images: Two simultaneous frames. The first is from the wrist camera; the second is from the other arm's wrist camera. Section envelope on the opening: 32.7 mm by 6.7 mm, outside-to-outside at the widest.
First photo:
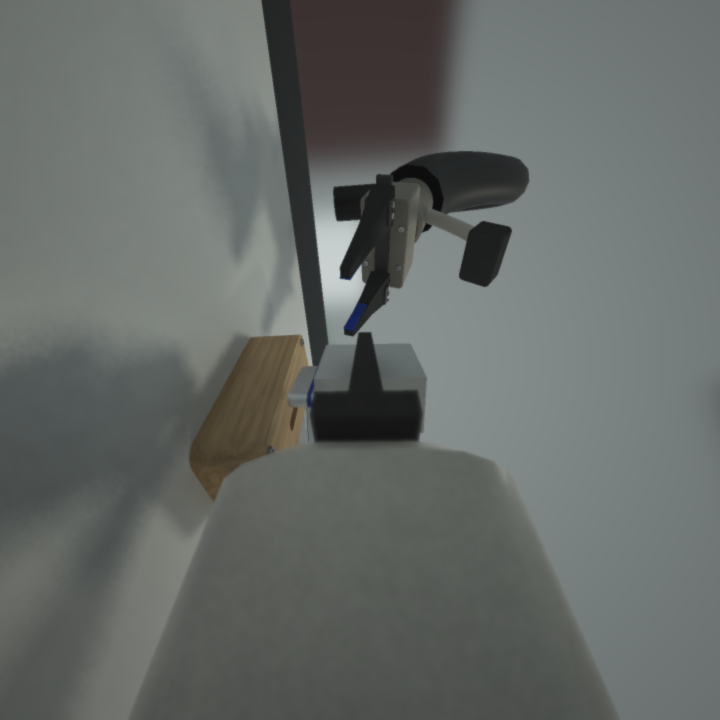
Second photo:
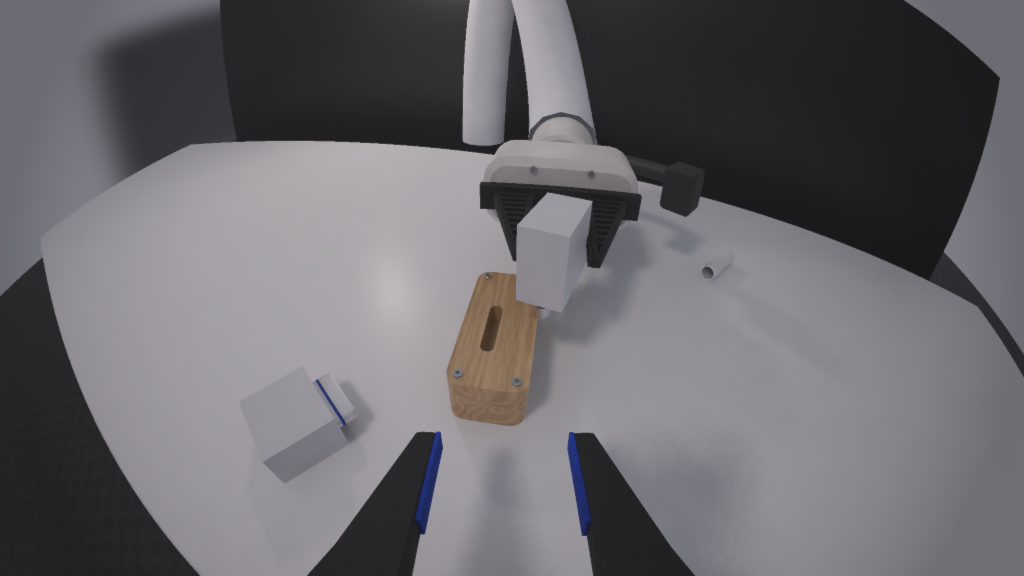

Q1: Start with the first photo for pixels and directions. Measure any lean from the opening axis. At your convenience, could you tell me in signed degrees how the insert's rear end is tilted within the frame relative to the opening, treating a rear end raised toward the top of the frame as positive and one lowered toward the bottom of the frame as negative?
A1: -2°

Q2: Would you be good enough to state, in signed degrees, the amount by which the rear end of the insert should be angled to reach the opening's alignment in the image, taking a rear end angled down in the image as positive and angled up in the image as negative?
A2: -2°

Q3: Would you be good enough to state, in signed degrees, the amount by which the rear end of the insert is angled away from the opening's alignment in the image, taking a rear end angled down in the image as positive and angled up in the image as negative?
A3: +2°

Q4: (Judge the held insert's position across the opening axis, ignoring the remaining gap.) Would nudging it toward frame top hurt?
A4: Yes

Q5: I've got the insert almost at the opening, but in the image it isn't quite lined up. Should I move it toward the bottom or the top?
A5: bottom

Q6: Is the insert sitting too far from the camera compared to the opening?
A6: No

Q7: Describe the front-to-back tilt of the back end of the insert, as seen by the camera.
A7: Leaning away from the camera

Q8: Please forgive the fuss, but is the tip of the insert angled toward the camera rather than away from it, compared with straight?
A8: Yes

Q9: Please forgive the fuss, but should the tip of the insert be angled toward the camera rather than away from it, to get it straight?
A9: No
